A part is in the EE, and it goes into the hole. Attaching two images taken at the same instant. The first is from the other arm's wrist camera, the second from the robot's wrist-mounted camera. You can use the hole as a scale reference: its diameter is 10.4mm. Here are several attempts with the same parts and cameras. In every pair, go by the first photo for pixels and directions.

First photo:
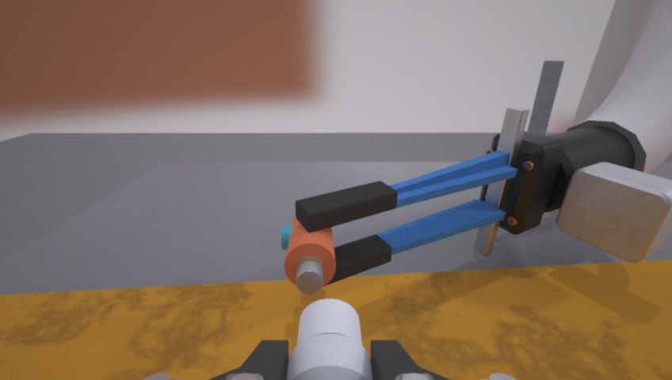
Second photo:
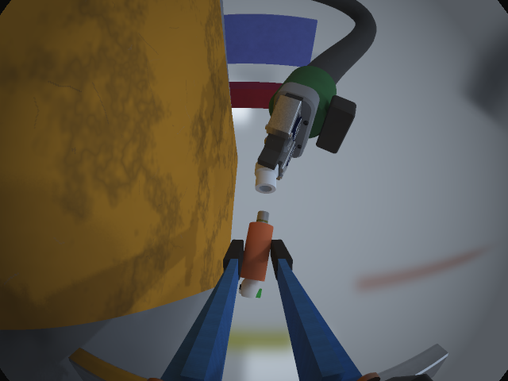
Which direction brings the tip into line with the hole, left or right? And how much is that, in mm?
Right, 6.6 mm
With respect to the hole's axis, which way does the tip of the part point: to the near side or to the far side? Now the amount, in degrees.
Near side, 6°
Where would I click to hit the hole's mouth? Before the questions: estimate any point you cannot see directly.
(329, 322)
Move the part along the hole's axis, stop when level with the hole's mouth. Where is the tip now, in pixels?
(305, 323)

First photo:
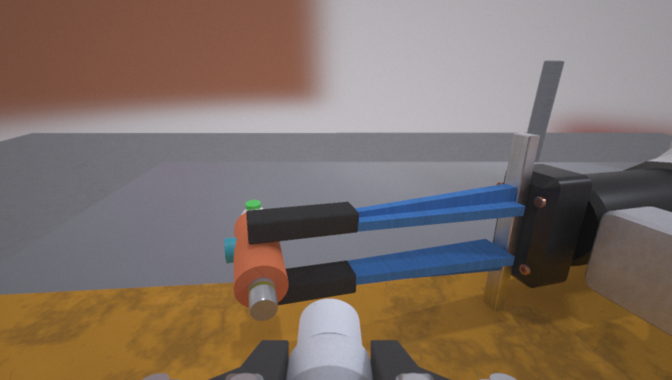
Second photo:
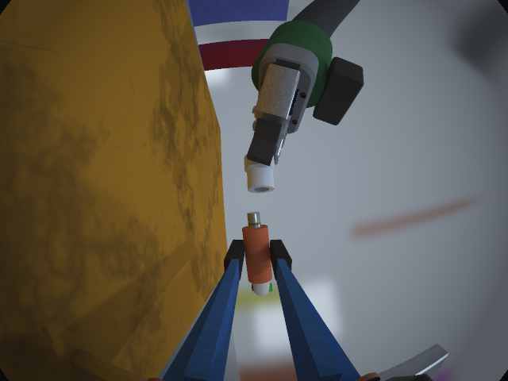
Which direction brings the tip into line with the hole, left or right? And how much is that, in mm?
Right, 19.8 mm
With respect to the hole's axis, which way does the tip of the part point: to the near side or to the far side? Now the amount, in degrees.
Far side, 1°
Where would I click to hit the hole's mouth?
(329, 322)
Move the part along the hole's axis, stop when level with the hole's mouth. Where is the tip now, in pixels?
(256, 337)

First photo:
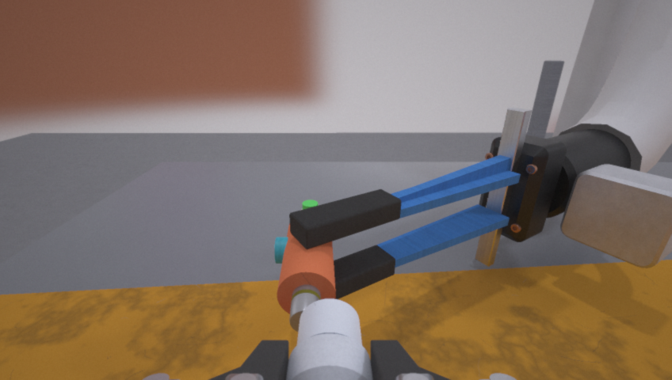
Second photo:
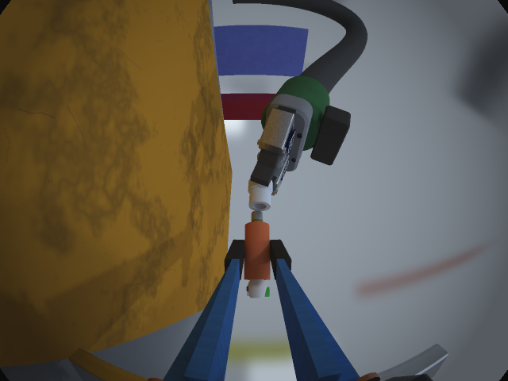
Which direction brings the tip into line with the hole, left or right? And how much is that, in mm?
Right, 7.0 mm
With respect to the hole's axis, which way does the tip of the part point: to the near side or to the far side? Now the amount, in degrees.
Far side, 2°
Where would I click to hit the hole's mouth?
(329, 322)
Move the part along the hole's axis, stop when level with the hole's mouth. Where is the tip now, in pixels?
(304, 327)
